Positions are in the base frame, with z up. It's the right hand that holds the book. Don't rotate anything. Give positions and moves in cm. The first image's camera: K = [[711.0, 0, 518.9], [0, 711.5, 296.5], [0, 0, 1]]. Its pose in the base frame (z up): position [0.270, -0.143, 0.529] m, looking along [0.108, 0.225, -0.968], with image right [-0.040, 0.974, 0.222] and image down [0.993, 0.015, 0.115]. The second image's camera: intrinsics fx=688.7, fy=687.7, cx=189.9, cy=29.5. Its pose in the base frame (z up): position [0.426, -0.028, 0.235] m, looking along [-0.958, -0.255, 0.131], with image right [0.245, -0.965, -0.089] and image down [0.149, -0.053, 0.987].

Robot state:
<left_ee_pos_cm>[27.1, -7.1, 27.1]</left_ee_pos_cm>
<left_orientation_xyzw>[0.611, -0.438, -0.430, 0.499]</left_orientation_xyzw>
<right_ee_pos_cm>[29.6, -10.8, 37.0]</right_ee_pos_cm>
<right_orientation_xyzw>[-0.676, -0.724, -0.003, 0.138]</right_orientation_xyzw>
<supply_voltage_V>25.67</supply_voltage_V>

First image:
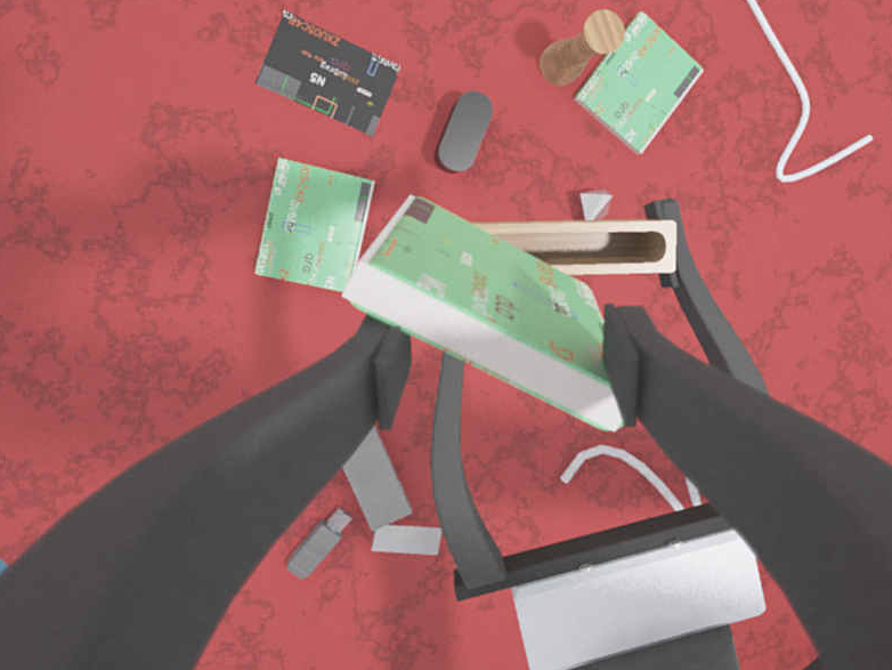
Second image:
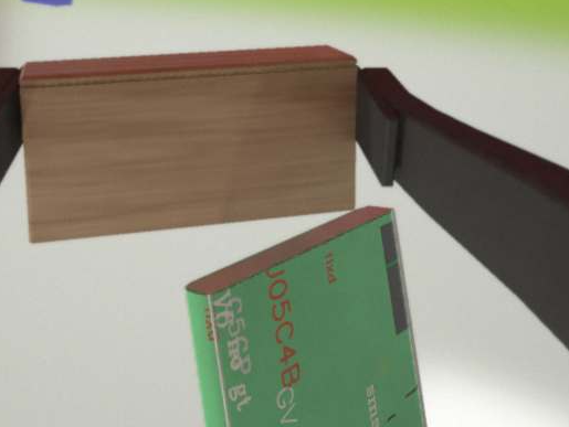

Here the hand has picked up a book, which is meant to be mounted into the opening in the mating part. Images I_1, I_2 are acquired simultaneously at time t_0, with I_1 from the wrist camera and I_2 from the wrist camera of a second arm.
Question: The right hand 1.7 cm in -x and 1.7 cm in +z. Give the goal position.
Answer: [27.9, -10.8, 38.7]
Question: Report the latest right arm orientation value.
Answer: [-0.676, -0.724, -0.003, 0.138]
